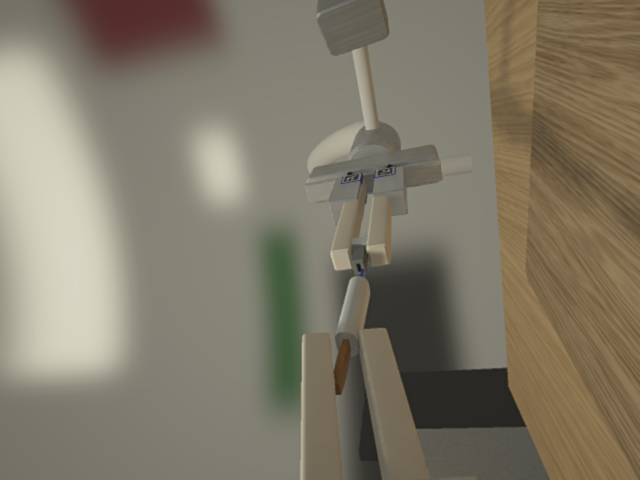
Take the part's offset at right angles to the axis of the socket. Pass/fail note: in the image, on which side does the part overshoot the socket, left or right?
Right
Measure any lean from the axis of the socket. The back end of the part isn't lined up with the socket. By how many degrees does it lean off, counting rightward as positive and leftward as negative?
-3°
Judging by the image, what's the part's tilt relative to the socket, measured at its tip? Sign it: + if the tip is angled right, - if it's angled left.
3°
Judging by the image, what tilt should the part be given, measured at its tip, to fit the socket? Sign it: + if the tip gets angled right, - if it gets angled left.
-3°
